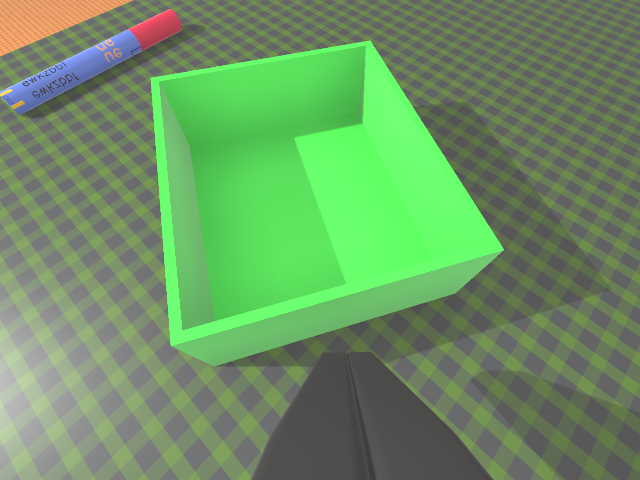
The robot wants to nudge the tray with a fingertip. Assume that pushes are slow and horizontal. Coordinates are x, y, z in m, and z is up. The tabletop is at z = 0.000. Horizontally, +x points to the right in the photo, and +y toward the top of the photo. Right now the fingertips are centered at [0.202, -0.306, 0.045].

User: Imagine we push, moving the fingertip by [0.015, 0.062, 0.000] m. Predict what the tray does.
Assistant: It slides, and turns counterclockwise by about 15° (seen from above).

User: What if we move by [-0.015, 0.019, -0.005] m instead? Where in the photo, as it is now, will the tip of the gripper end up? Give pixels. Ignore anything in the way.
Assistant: [303, 306]

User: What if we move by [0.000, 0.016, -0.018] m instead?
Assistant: [341, 323]
